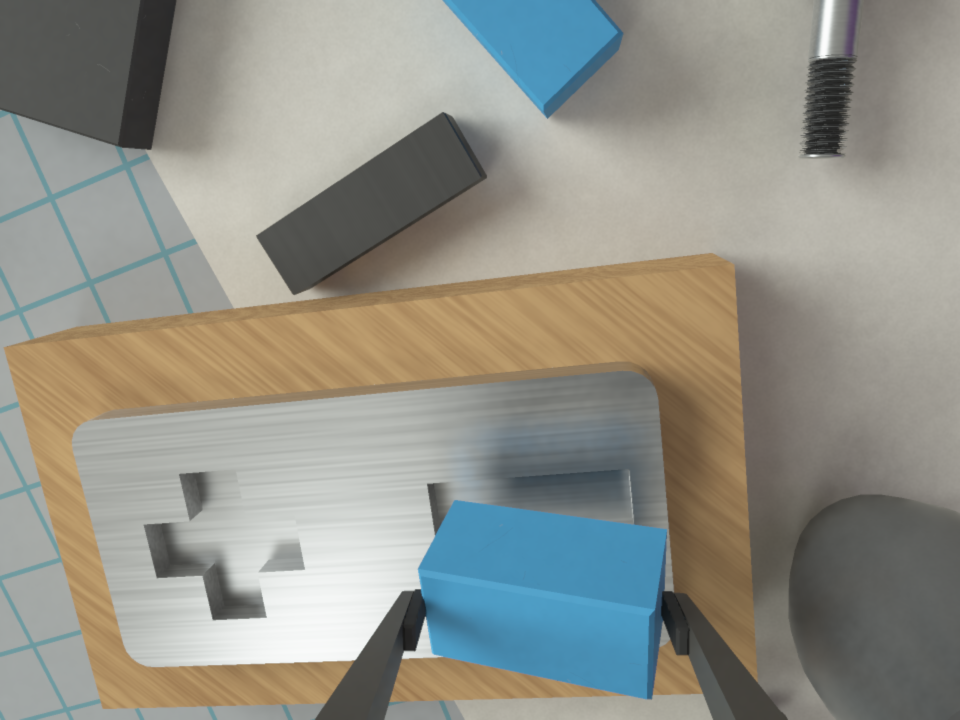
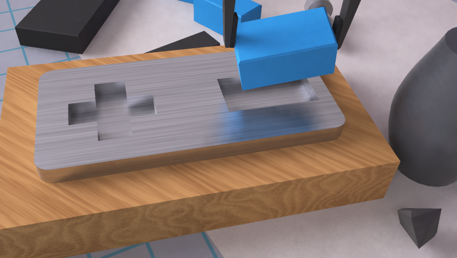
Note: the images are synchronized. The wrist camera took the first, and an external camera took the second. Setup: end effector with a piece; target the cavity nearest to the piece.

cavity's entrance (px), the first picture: (532, 528)
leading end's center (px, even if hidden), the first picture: (559, 553)
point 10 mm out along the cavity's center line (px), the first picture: (529, 549)
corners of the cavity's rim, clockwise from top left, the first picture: (426, 483), (629, 468), (638, 572), (442, 582)
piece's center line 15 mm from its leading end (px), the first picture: (541, 608)
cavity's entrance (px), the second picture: (267, 89)
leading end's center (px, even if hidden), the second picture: (283, 63)
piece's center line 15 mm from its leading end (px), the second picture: (282, 43)
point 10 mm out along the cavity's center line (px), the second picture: (269, 73)
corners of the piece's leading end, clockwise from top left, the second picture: (237, 54), (320, 38), (331, 73), (244, 89)
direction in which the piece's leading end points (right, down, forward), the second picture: [0.11, 0.48, 0.87]
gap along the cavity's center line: 14 mm
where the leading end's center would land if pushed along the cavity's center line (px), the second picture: (279, 86)
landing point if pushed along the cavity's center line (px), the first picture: (560, 523)
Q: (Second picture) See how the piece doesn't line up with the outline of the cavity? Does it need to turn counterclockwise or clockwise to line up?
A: counterclockwise
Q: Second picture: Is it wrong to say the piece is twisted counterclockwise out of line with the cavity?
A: Yes
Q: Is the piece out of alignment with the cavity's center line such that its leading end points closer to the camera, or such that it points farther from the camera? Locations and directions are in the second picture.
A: farther
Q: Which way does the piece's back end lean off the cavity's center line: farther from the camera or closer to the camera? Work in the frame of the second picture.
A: closer
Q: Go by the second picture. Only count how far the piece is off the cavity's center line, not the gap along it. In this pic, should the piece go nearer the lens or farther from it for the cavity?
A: Nearer
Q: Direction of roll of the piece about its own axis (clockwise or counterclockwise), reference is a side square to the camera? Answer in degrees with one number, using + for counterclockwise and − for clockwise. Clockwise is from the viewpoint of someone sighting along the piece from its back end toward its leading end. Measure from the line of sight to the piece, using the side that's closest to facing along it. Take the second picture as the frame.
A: 11.3
